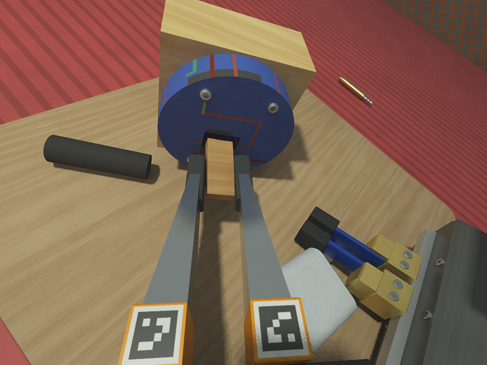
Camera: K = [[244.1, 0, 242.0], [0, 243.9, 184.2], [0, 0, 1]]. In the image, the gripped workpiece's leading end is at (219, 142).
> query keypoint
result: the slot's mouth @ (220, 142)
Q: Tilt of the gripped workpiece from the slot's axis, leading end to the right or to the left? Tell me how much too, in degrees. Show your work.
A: Leading end at (219, 142)
30 mm back along its center line: (220, 185)
If it were straight, that would be at (220, 184)
The difference has a component of 0.9 px to the left
At about 1.79 px/mm, that's 0.9 / 1.79 = 0.5 mm
Its rear end leans asin(0.5 / 30) = 1° that way, so its leading end points to the right
Answer: Right, 1°
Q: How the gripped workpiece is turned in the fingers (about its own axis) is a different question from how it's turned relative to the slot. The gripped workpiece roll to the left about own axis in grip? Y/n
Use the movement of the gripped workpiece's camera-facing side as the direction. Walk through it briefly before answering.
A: Across its leading end, its midline runs from (206, 140) to (231, 144)
Square in the fingers, that would run from (206, 142) to (231, 142)
So it's rolled about 14° to the right
Answer: No
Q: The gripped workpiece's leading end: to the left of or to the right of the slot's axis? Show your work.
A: Leading end at (219, 142), slot at (220, 142)
Gap along the axis ≈ 0.3 mm
Pushed straight in, it lands at (219, 142)
Its miss has a component of 1.7 px to the left
Scale that way ≈ 1.62 px/mm
Offset = 1.7 / 1.62 = 1.0 mm
Answer: Left
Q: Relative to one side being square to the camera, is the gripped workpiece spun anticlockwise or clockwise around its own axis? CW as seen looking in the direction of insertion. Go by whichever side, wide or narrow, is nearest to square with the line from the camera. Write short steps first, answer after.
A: Across its leading end, its midline runs from (206, 140) to (231, 144)
Square to the camera, that would run from (206, 142) to (231, 142)
So it's rolled about 15° clockwise
Answer: Clockwise
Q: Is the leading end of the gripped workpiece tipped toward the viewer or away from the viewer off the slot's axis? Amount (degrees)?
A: Toward, 3°
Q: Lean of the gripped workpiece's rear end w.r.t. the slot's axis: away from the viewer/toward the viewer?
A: Away
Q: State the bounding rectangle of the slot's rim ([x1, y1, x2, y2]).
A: [200, 132, 240, 151]
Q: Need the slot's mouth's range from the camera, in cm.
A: 15.4 cm
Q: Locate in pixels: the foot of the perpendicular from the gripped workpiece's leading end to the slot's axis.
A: (220, 142)
